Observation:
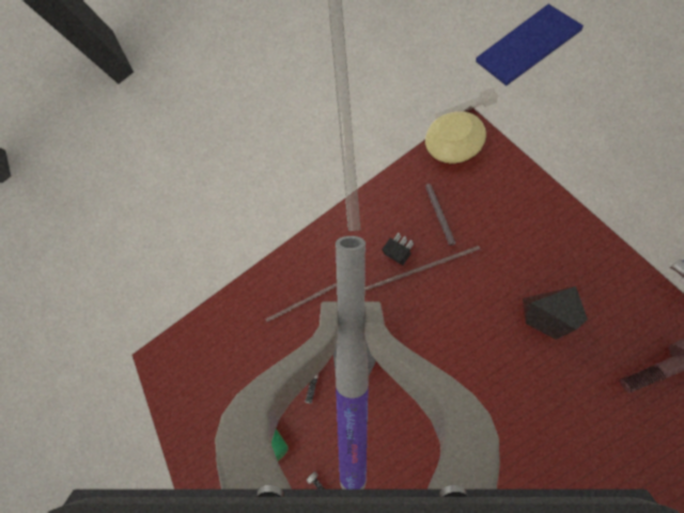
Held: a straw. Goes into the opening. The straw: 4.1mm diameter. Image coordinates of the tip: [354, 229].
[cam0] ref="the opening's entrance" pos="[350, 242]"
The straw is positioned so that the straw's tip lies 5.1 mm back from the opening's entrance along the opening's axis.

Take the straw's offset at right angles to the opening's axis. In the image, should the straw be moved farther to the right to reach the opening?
No
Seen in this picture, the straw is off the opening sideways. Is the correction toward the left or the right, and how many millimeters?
Toward the left, 1 mm
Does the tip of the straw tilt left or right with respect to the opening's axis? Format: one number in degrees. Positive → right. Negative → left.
4.5
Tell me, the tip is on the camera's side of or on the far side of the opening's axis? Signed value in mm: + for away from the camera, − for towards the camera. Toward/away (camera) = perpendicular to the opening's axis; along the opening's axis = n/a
0
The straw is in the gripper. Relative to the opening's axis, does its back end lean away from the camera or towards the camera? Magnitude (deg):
away, 13.2°
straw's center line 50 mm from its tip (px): [340, 67]
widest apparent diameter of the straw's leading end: 12 px
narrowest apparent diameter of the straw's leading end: 3 px
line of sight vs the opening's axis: 61.6°
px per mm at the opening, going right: 2.9
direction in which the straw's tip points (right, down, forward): [0.09, 0.95, 0.29]
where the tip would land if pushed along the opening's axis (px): [354, 242]
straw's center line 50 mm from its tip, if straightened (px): [353, 64]
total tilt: 13.9°
